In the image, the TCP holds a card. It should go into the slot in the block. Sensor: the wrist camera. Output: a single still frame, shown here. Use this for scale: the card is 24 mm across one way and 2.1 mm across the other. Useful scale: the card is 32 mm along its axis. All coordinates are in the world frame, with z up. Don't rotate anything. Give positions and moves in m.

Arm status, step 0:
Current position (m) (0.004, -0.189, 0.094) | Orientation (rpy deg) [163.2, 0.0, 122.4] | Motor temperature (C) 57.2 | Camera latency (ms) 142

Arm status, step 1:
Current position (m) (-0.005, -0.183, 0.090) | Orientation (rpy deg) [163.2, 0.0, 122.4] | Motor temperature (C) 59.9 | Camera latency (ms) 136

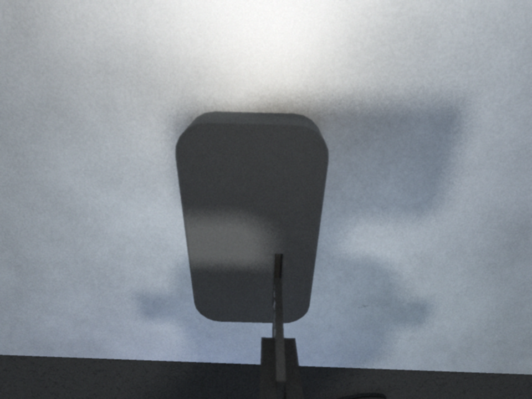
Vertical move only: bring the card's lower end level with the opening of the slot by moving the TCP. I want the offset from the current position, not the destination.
(0.000, 0.000, -0.009)
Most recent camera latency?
136 ms
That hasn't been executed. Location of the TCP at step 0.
(0.004, -0.189, 0.094)
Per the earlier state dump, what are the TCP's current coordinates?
(-0.005, -0.183, 0.090)
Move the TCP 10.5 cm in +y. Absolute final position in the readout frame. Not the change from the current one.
(-0.005, -0.078, 0.090)
